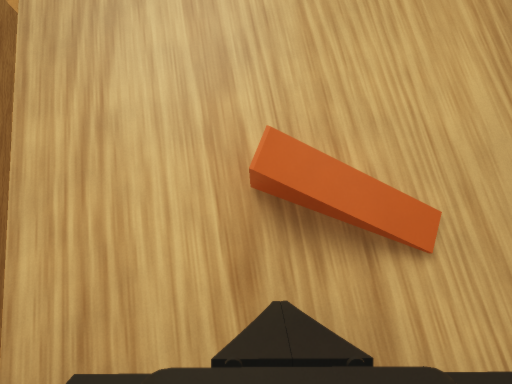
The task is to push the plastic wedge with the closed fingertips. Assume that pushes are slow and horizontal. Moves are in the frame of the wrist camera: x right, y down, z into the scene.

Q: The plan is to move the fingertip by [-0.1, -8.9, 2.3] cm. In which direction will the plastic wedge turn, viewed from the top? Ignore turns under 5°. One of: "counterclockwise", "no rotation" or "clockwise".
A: clockwise
